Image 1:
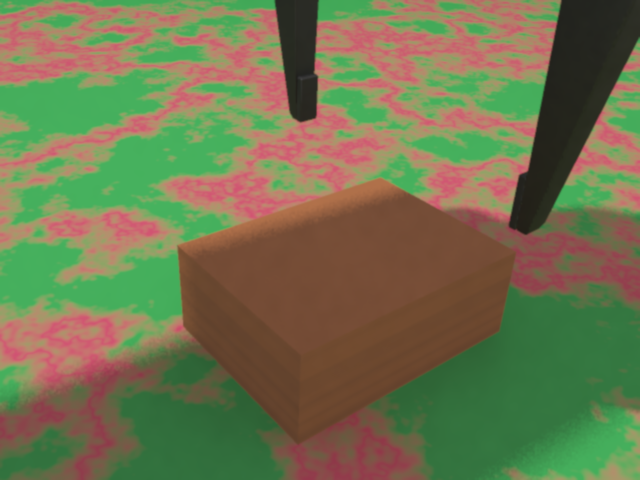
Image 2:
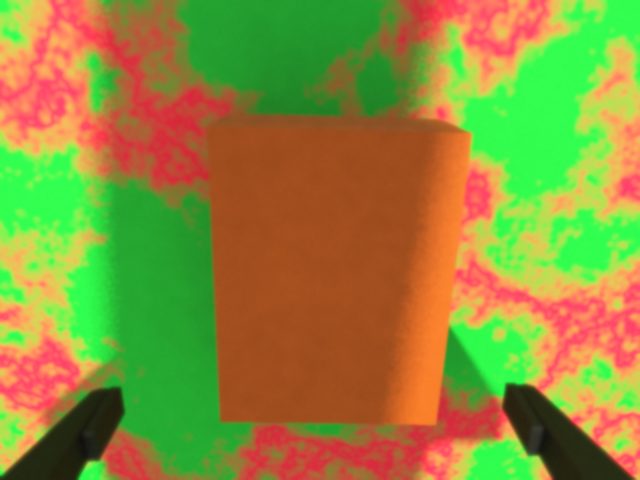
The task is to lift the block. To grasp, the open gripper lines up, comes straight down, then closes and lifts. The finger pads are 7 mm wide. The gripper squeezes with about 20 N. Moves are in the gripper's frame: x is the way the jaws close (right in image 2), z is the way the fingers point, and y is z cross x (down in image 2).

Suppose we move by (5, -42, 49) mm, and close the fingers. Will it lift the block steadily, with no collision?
Yes.

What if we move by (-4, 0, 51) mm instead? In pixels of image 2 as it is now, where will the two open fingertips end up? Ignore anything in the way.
(169, 293) and (430, 291)
